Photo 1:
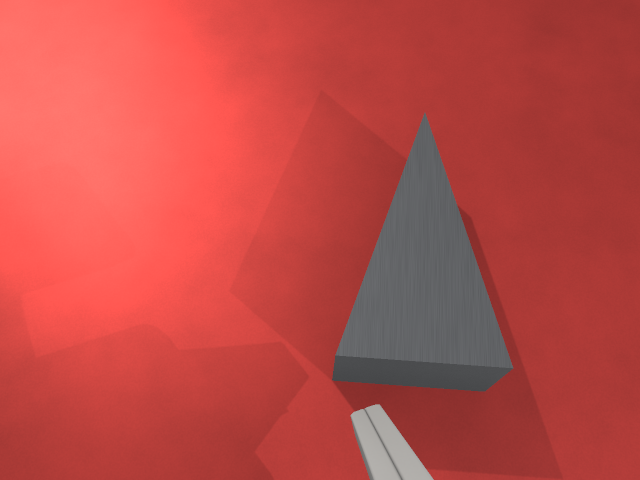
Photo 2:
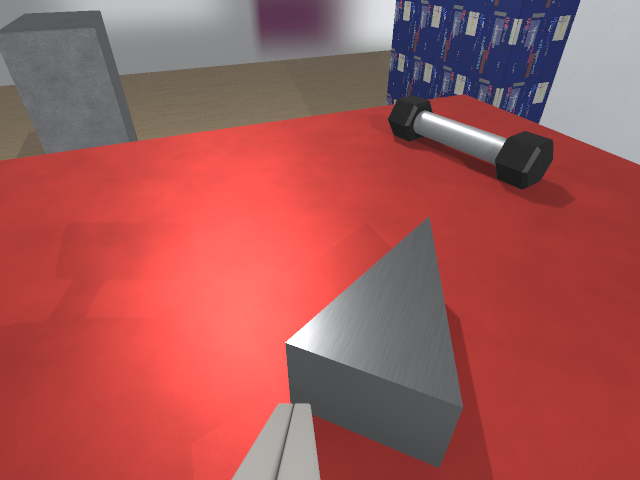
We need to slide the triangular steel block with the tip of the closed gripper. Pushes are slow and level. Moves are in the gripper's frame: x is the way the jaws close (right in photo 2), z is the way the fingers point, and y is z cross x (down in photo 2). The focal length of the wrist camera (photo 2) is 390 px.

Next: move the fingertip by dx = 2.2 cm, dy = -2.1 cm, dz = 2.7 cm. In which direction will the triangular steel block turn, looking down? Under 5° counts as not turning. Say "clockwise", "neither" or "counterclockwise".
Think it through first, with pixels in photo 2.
The push goes from (294, 418) to (351, 340).
In photo 2, it goes mostly up.
The center of mass is at (389, 336). Projected to the push's height, it's at (391, 323).
The push's line passes left of the center of mass.
Pushing up, left of the center of mass, turns it clockwise.
Answer: clockwise

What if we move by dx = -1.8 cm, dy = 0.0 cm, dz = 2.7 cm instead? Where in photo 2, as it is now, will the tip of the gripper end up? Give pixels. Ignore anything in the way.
(255, 390)

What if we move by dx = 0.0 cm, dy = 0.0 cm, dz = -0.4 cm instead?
(293, 423)
